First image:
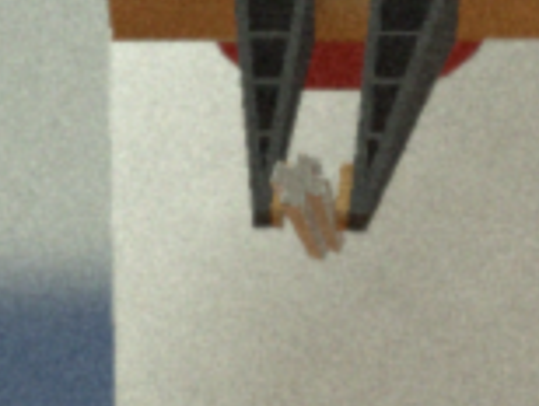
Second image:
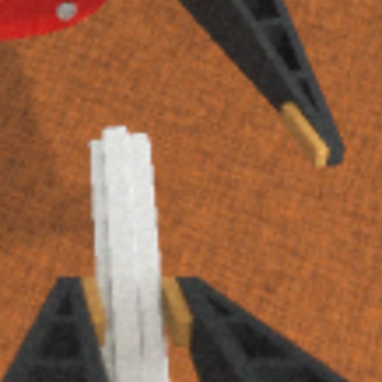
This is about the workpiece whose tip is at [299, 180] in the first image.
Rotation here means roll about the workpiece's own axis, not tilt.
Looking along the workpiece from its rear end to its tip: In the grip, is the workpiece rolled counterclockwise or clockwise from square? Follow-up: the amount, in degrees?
Counterclockwise, 16.6°

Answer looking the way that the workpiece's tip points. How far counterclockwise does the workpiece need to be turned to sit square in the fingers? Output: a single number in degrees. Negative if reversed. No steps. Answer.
-16.6

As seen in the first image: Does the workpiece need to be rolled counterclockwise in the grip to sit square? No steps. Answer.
Yes
